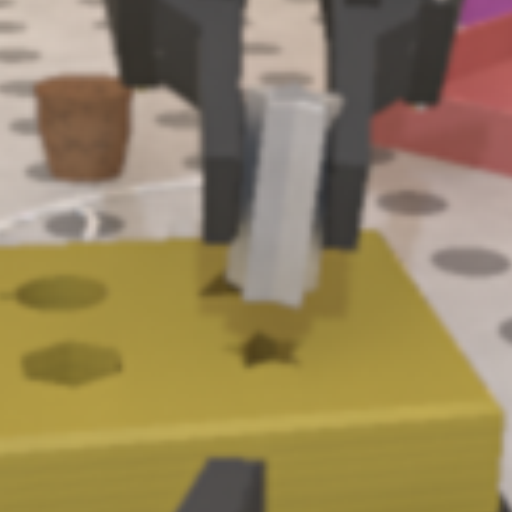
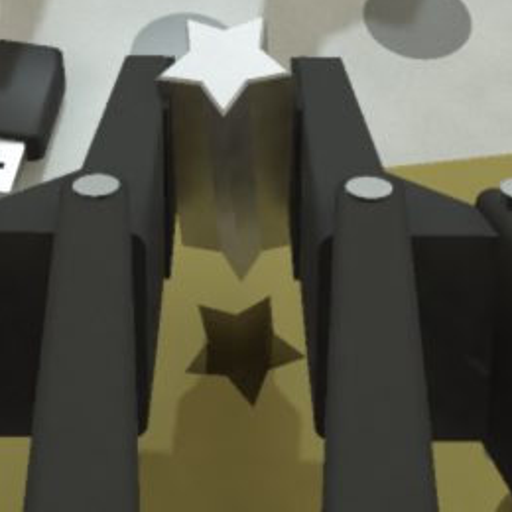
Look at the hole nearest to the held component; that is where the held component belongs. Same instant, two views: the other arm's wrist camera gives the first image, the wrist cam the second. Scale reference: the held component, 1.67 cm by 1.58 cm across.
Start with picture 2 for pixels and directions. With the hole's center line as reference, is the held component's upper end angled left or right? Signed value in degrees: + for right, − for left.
-6
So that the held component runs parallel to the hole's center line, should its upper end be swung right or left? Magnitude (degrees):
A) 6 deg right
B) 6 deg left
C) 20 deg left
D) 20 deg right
A
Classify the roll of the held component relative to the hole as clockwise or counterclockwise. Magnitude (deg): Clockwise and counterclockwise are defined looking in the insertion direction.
clockwise, 10 deg
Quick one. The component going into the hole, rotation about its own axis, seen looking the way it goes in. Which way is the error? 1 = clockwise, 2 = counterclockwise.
1
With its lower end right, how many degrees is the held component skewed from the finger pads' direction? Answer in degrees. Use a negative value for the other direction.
+4
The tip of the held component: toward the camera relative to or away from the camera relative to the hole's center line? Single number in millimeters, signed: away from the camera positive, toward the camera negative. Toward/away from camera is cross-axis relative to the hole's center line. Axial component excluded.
+9.1
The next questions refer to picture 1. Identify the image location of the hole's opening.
(265, 350)
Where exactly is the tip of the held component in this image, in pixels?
(271, 291)
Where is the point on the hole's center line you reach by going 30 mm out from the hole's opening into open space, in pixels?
(267, 203)
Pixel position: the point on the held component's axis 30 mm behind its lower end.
(290, 134)
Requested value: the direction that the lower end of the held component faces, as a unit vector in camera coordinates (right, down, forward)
[-0.16, 0.92, 0.37]
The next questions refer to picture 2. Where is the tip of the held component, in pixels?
(241, 229)
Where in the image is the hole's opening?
(242, 346)
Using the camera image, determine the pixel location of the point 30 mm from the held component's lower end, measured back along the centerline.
(228, 95)
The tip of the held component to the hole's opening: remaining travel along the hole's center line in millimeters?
16.2 mm
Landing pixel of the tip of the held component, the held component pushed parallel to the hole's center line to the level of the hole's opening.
(237, 289)
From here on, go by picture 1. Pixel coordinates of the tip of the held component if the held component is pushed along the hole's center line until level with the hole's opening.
(269, 371)
